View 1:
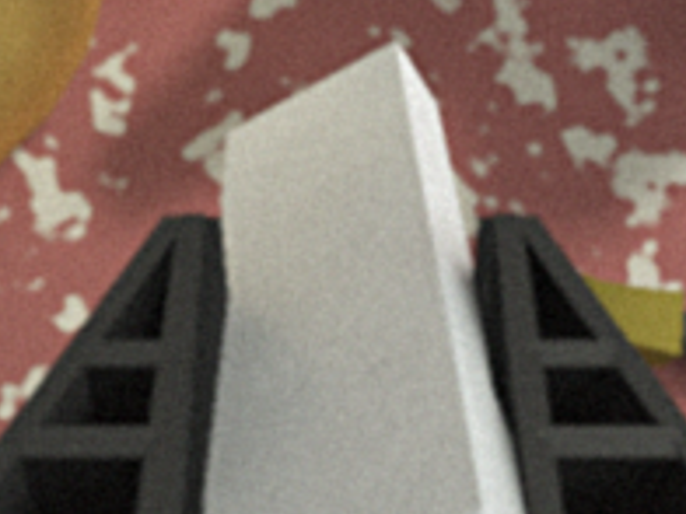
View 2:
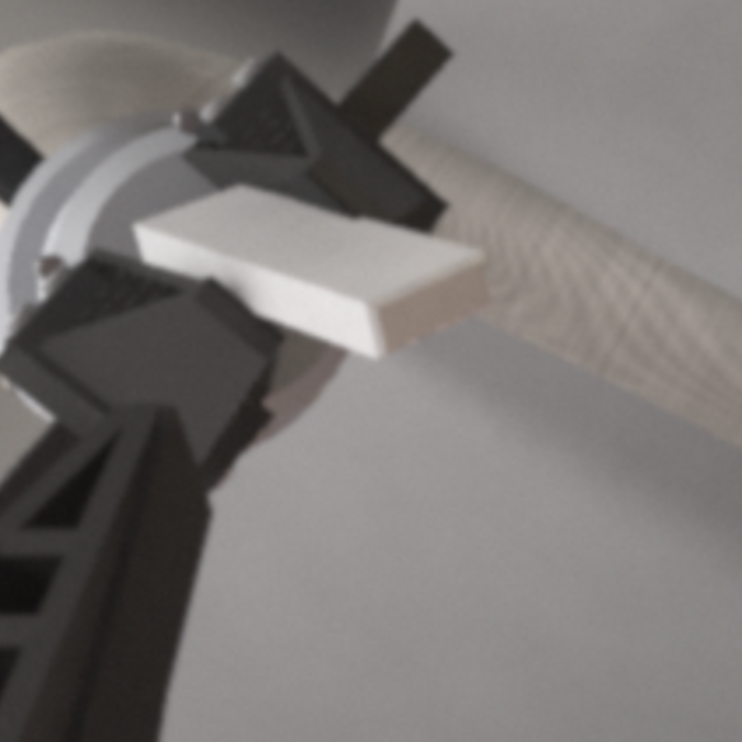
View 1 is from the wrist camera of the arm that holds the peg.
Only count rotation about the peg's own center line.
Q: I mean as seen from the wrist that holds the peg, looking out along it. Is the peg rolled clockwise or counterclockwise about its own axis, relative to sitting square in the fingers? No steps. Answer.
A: Counterclockwise
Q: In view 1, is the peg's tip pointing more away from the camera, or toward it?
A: Away
